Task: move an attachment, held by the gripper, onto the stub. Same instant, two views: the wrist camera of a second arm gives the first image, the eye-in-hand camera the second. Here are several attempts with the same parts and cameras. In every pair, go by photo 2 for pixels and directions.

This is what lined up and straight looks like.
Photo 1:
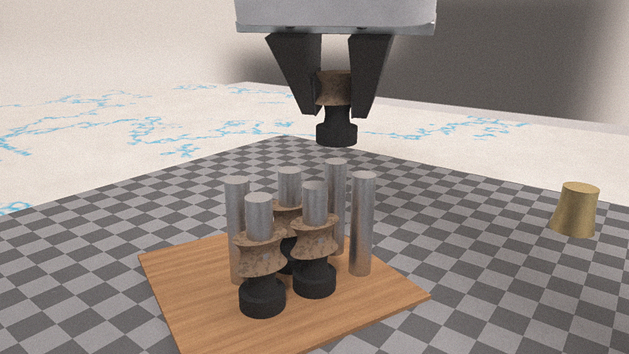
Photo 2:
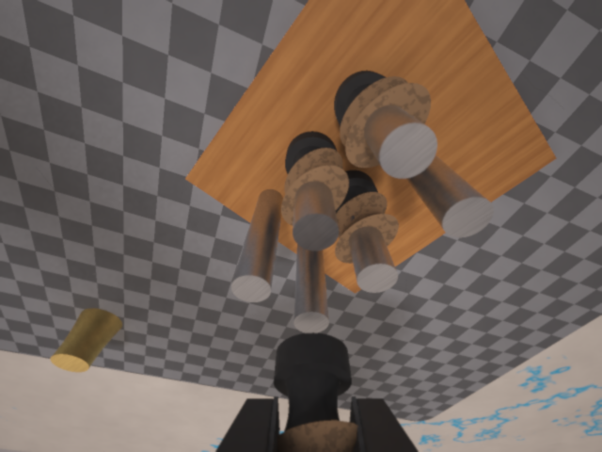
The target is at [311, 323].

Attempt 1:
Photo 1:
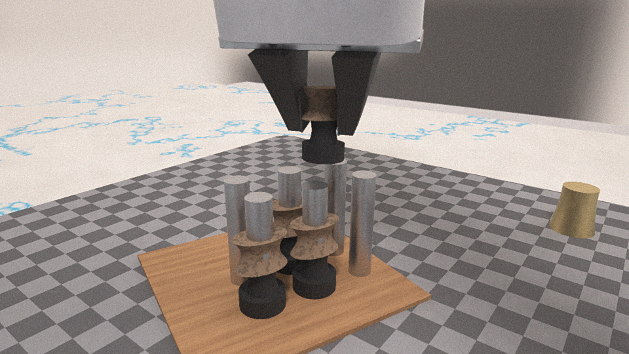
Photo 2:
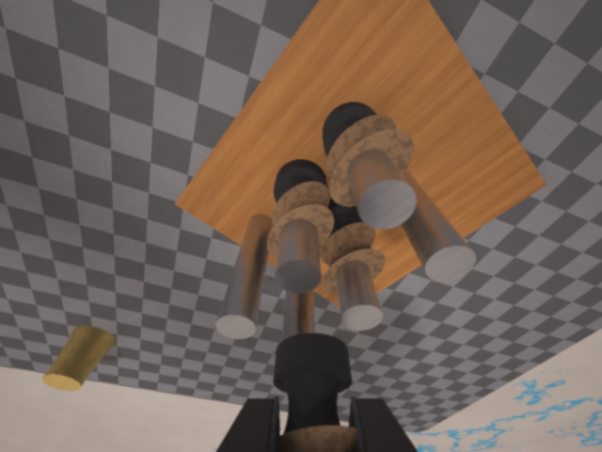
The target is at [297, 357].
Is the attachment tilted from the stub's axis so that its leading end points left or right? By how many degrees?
0°
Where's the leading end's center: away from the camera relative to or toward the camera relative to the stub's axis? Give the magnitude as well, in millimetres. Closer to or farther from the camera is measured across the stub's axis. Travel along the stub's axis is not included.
10.9 mm toward
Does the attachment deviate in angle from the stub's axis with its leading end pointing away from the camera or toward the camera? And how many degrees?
4° toward
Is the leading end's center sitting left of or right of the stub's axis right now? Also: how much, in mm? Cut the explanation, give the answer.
4.7 mm right
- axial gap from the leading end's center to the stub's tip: 4.0 mm

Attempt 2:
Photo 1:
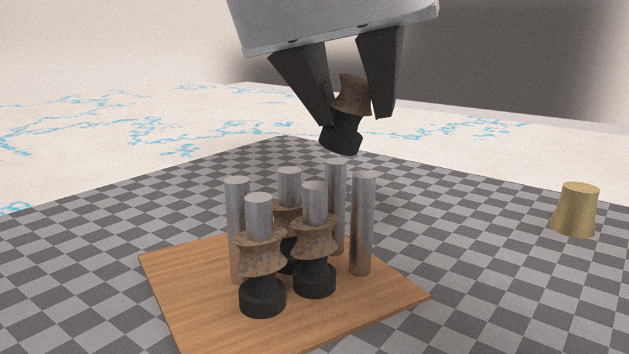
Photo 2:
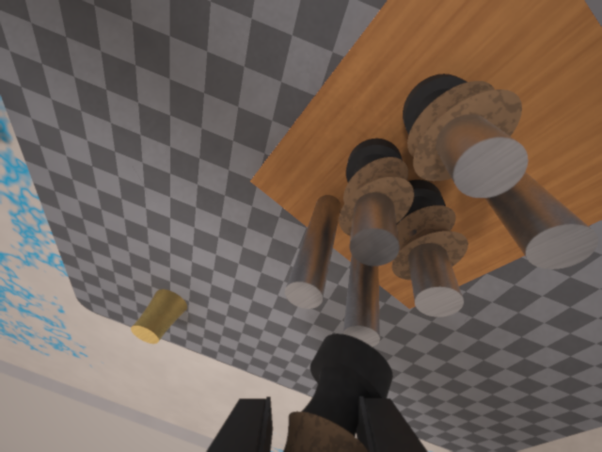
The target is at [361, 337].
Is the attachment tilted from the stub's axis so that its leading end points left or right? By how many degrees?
18° right
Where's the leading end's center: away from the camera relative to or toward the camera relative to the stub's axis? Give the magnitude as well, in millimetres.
1.9 mm toward
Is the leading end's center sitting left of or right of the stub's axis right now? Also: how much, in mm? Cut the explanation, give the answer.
1.3 mm left
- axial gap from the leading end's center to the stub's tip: 9.3 mm

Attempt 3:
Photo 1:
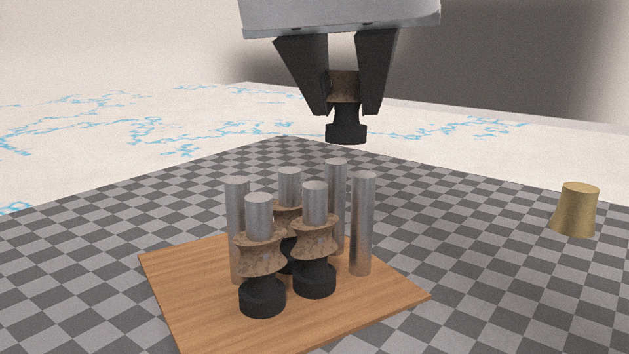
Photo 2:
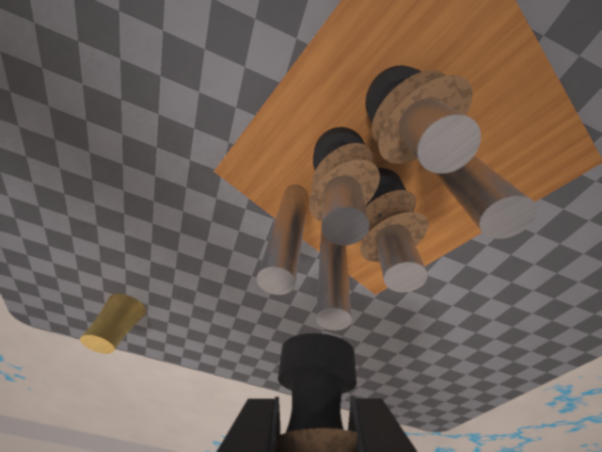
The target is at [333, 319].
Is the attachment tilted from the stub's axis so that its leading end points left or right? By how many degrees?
1° left
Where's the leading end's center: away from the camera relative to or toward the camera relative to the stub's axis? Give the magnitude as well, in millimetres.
0.1 mm away
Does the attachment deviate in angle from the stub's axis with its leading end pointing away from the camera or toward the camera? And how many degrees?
6° toward
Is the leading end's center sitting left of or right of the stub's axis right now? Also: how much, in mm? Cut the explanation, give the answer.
5.2 mm left
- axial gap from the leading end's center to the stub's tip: 11.8 mm

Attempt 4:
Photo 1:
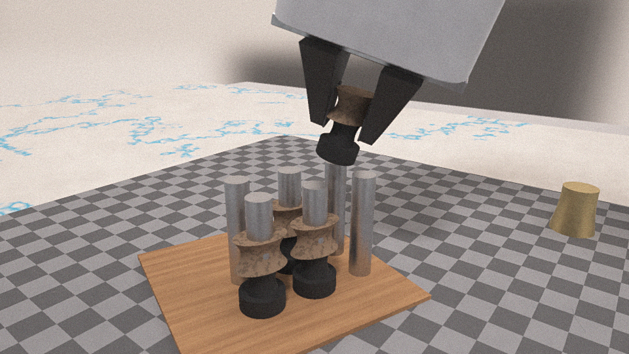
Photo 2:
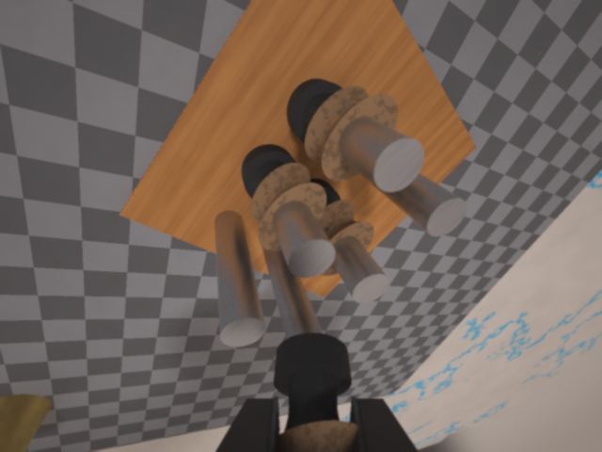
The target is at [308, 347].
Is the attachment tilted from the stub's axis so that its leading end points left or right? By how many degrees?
17° right
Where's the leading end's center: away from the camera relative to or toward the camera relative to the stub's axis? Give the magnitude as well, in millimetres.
2.5 mm toward
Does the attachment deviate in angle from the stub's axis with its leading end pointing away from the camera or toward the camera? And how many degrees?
4° away
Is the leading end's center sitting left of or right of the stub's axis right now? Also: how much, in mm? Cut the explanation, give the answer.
0.5 mm right
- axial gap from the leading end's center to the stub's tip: 3.5 mm
